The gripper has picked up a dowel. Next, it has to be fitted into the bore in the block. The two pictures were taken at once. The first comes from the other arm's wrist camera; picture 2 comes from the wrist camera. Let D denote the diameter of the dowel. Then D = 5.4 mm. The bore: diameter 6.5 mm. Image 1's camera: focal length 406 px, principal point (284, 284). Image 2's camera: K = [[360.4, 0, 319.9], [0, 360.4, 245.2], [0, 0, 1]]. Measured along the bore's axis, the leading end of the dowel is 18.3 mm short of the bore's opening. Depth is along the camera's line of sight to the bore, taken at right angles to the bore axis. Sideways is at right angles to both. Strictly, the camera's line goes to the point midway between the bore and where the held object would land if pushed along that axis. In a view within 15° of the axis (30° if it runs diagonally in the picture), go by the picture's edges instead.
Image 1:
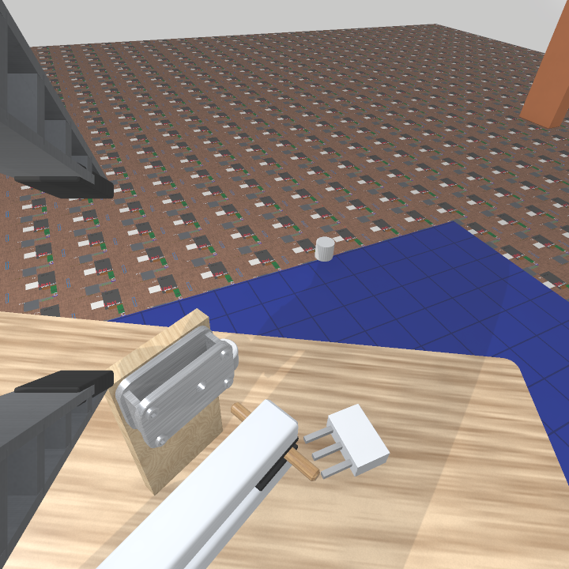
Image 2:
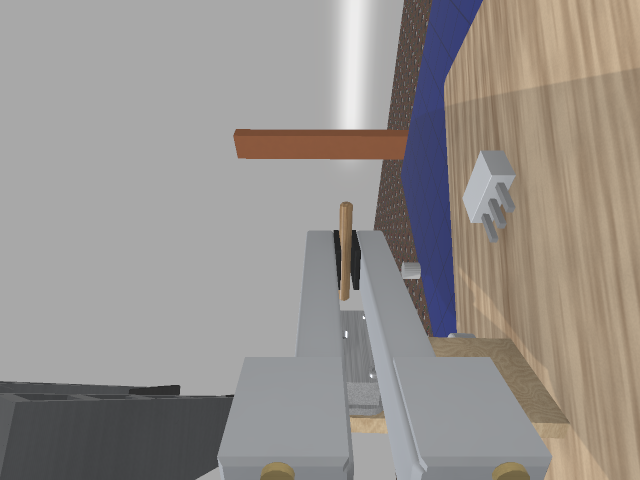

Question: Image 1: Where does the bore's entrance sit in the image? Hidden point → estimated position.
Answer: (201, 386)

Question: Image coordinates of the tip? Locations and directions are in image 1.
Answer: (233, 406)

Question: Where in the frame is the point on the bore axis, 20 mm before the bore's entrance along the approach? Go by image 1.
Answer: (231, 412)

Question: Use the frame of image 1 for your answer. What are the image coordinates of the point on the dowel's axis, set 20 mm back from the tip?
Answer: (267, 434)

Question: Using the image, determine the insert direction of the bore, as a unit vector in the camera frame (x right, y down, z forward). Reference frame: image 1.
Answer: [-0.76, -0.45, 0.47]

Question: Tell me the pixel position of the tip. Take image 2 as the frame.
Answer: (343, 298)

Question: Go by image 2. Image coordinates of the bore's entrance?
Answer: (342, 334)

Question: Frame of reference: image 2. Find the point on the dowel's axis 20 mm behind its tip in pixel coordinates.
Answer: (344, 260)

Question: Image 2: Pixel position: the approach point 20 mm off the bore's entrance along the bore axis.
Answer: (343, 298)

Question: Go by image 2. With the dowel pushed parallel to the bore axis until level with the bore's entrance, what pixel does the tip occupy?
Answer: (342, 330)

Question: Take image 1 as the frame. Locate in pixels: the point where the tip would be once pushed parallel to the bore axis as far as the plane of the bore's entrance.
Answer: (205, 382)

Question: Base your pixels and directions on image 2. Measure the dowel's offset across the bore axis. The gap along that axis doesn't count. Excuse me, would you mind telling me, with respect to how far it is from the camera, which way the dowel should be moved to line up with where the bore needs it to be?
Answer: Nearer the camera

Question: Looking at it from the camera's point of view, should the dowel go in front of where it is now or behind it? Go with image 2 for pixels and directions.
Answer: front

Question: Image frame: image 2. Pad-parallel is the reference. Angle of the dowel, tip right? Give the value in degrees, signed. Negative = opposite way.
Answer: 0.0

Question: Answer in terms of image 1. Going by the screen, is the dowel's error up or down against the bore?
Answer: The error is up on the screen.

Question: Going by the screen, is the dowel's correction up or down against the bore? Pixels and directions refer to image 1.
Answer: The correction is down on the screen.
